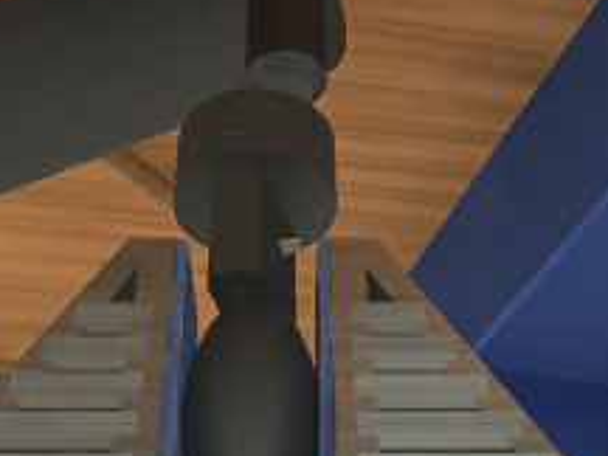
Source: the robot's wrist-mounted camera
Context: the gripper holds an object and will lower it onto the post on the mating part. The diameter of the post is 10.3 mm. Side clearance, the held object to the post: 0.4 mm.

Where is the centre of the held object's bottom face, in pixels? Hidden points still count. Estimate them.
[256, 143]

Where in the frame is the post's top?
[286, 91]

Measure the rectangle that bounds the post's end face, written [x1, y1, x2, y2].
[259, 72, 313, 110]

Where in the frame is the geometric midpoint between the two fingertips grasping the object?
[254, 278]

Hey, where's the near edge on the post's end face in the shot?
[286, 72]

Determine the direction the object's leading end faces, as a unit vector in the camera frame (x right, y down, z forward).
[0.00, -0.79, 0.61]

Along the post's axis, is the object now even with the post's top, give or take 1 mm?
No

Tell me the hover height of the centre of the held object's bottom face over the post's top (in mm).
10.7 mm

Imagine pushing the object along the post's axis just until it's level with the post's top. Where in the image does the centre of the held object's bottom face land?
[257, 76]

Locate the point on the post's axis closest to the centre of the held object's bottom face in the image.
[286, 158]

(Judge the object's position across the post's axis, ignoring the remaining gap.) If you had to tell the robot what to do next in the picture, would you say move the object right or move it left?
I'd say move it right.

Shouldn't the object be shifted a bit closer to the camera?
No

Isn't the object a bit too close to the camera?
Yes

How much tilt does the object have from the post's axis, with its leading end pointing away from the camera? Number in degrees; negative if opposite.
+3

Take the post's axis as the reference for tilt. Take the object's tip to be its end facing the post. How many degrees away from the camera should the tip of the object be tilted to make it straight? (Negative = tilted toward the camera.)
-3°
